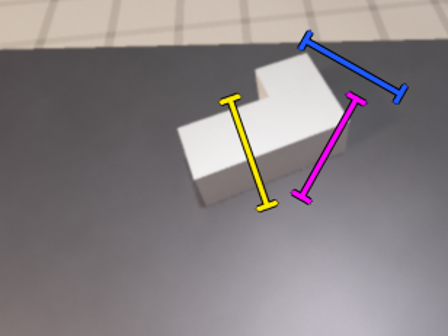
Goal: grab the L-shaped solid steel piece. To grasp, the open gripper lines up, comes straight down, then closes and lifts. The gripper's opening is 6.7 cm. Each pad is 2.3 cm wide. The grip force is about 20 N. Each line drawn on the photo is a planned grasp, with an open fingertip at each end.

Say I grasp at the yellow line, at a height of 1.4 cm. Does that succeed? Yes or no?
Yes
